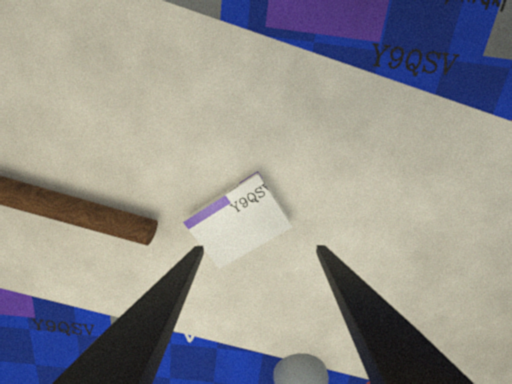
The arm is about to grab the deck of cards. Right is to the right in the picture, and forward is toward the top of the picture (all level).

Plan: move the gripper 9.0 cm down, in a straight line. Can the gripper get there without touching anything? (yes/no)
no
